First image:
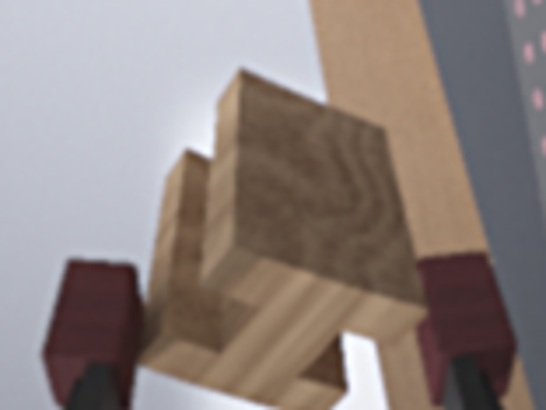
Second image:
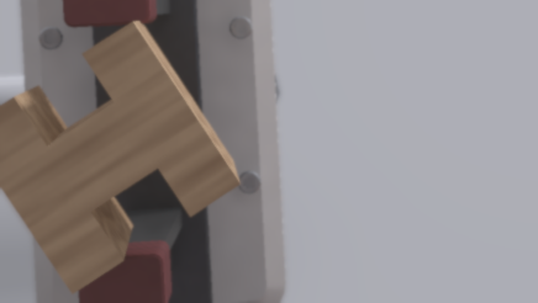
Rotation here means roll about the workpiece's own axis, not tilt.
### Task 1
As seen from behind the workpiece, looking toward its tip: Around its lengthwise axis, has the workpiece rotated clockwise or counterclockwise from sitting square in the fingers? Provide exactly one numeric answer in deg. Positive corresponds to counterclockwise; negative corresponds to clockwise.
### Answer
-30

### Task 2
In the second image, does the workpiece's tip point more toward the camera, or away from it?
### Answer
toward

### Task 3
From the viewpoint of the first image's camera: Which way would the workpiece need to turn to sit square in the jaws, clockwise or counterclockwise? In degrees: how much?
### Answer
counterclockwise, 30°
